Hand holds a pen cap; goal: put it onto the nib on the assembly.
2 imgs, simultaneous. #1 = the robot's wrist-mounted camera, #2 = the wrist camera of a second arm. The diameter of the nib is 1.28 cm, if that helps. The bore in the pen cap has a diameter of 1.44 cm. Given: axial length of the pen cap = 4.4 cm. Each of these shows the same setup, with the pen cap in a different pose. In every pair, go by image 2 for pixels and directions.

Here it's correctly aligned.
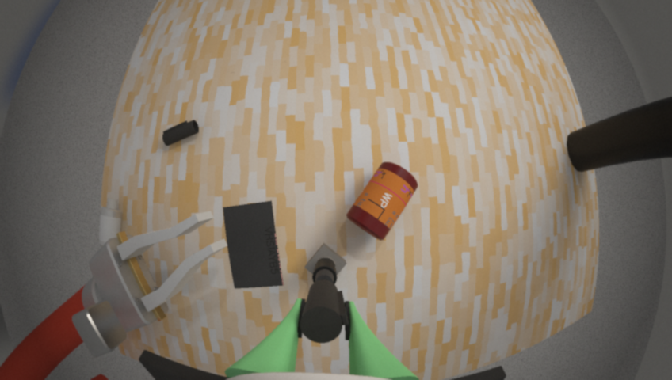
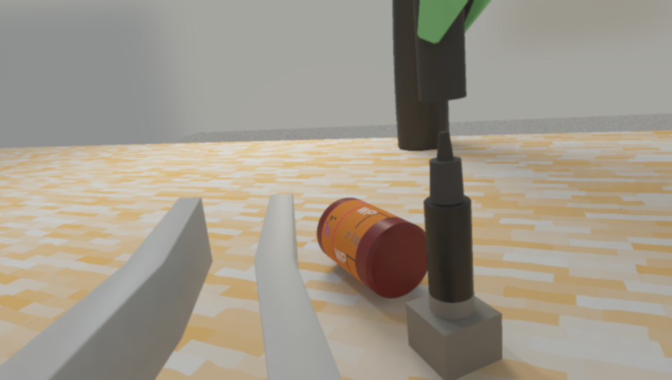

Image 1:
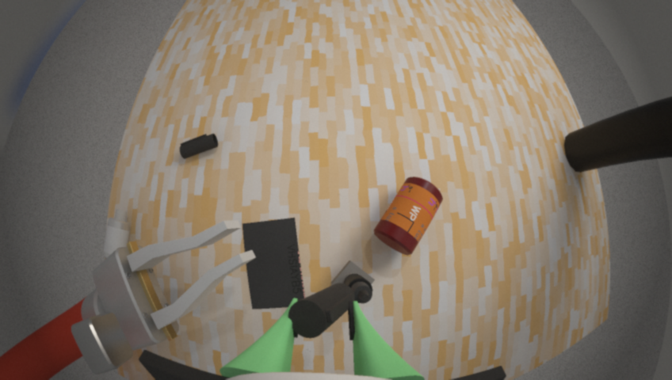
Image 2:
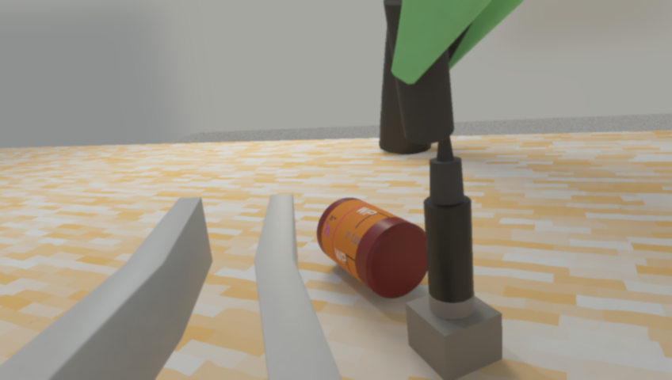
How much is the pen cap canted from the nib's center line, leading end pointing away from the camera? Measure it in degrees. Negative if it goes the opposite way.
+20
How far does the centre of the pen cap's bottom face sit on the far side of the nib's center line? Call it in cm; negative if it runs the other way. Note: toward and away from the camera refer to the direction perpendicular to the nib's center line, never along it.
-1.4
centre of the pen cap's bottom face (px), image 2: (429, 131)
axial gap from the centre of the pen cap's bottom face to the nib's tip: 0.3 cm

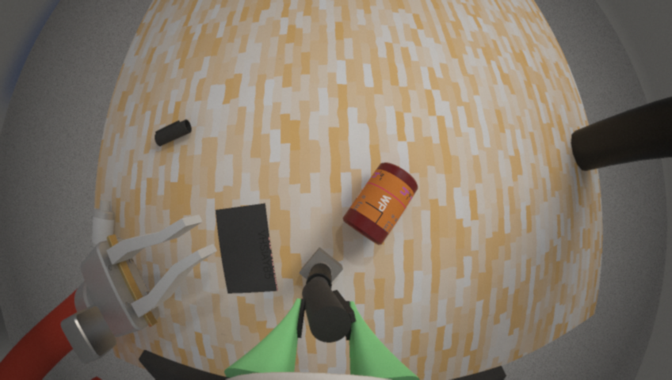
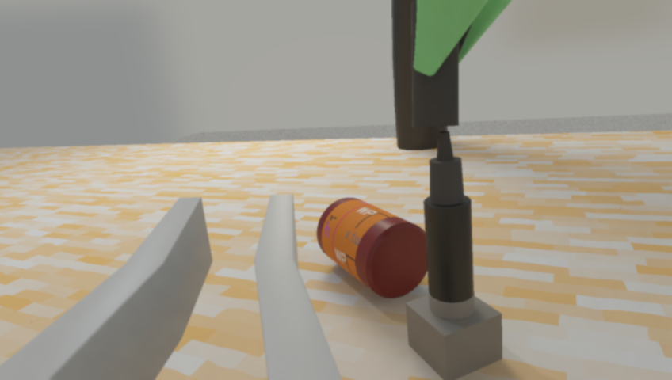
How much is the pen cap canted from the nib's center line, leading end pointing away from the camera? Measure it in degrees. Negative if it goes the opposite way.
-10
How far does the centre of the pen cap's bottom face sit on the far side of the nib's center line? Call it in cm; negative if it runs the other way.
+0.1
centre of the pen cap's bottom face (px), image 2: (435, 126)
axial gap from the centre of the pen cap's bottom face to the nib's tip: 0.2 cm

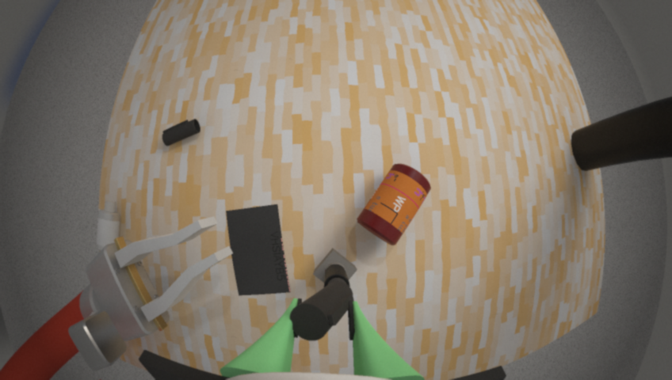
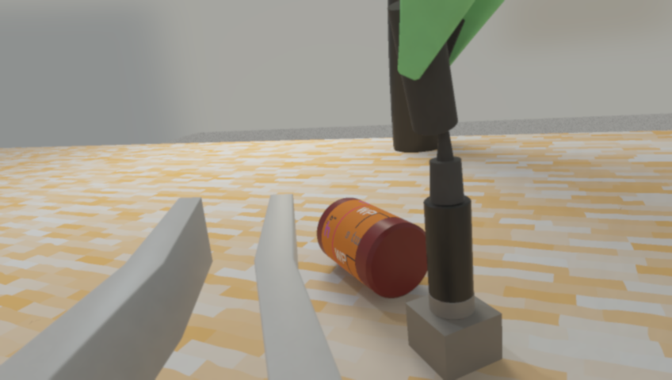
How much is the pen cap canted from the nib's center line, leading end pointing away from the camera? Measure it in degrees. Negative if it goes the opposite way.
+17
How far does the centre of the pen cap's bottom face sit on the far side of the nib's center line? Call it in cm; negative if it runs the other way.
+0.1
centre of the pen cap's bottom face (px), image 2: (435, 124)
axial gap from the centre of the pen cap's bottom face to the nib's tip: 0.3 cm
